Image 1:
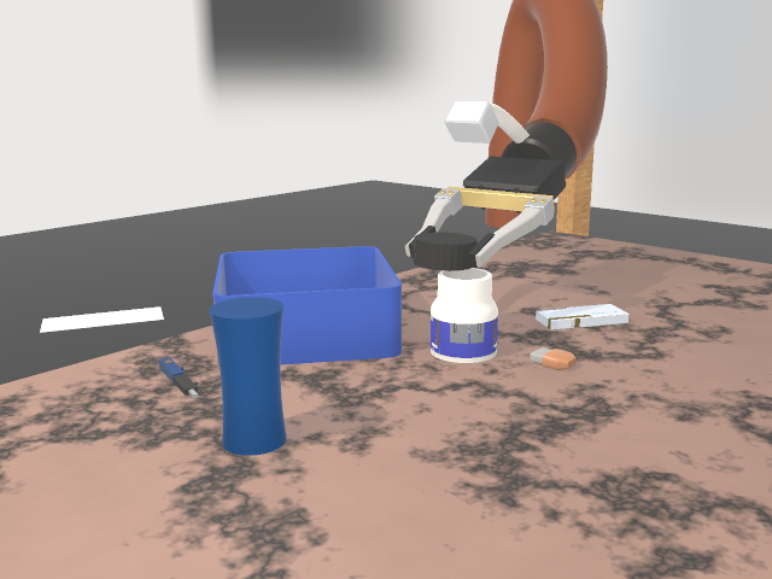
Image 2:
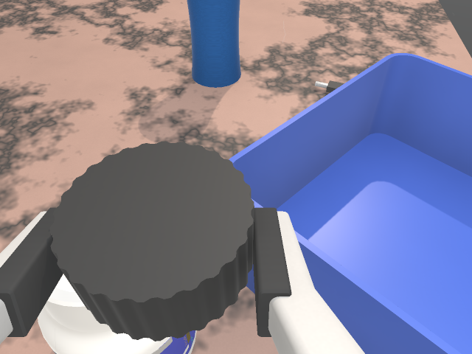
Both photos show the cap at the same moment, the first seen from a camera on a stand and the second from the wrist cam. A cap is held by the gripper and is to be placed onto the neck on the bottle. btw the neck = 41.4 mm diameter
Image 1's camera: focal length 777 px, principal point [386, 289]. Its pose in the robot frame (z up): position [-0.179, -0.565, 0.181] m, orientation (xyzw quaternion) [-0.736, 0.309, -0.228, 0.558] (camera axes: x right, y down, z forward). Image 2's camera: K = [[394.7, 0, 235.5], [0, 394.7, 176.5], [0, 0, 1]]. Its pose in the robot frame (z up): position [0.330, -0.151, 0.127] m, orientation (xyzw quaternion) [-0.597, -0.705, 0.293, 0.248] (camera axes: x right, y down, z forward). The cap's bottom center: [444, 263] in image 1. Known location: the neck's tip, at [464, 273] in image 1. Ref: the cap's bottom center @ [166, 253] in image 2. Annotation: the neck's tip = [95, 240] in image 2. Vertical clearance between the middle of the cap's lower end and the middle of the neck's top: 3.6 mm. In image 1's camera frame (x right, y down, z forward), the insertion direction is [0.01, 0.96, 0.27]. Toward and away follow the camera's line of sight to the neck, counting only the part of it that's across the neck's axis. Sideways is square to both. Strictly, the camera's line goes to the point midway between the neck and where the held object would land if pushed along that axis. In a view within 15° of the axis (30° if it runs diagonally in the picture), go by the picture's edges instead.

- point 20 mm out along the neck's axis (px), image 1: [465, 248]
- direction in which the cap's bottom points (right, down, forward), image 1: [-0.03, 0.96, 0.26]
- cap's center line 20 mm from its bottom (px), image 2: [154, 208]
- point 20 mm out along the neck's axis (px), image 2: [76, 195]
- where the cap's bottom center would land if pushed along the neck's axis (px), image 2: [168, 260]
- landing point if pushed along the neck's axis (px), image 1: [444, 268]
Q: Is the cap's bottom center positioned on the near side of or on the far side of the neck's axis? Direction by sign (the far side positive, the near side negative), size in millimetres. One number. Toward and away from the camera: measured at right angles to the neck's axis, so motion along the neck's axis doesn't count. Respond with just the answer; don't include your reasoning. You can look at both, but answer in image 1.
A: 17.3
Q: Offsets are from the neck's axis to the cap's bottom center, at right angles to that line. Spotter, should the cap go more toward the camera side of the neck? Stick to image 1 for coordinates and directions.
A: Yes
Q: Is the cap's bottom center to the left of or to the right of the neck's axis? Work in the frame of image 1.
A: left
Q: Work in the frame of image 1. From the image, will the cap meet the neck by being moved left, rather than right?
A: No
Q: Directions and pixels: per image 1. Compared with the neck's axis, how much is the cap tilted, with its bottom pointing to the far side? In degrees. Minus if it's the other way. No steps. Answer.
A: -1
